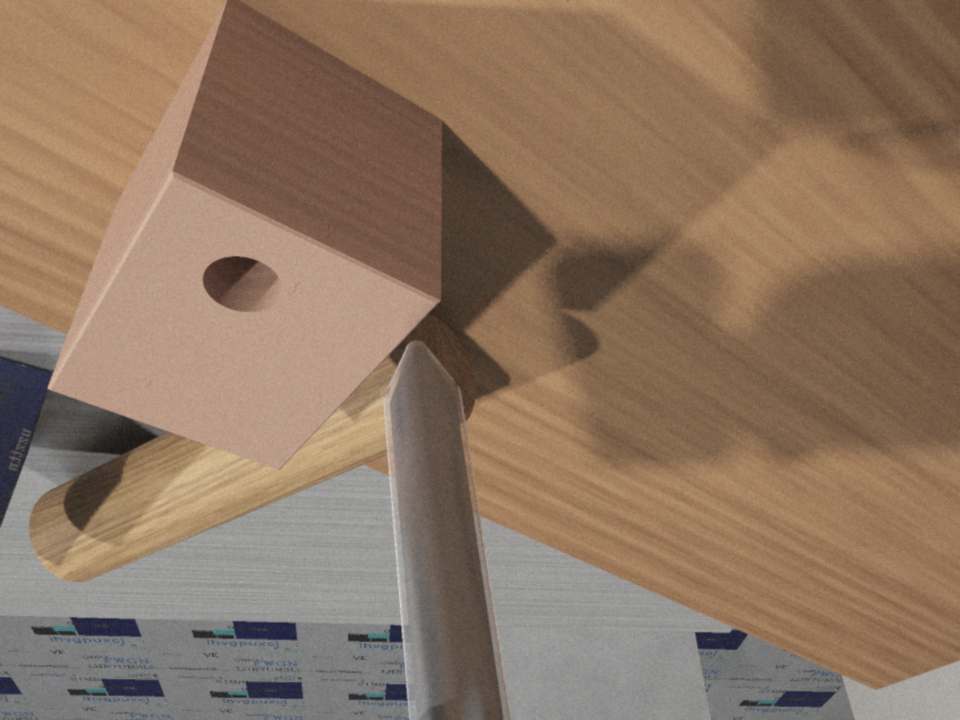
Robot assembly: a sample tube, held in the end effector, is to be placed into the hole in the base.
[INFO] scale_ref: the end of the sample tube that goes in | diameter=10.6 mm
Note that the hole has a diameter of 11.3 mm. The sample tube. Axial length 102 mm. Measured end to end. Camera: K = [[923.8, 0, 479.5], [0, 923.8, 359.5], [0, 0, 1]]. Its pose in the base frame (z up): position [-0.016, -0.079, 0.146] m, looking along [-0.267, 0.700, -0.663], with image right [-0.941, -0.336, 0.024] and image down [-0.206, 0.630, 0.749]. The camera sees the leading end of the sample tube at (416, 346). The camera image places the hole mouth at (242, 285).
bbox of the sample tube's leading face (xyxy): [407, 340, 425, 353]
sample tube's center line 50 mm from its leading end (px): (456, 690)
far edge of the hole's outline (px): (241, 311)
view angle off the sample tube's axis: 48°
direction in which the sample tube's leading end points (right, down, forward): [-0.13, -0.74, 0.65]
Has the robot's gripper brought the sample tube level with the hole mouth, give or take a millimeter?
no
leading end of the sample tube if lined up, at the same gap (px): (232, 331)
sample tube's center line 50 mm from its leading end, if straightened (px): (406, 693)
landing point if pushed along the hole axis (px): (417, 301)
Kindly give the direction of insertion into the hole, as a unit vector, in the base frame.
[0.00, 0.00, -1.00]
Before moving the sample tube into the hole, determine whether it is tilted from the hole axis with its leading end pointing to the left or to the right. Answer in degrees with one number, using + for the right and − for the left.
-6
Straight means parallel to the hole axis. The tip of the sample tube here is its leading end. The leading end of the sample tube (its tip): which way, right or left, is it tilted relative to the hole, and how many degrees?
Left, 6°
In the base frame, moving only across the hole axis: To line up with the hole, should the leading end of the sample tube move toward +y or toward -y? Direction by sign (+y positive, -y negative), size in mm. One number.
5
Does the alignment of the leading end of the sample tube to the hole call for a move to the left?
yes
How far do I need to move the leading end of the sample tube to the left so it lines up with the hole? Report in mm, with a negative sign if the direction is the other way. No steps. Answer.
26
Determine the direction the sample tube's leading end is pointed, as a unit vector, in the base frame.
[0.10, 0.03, -0.99]
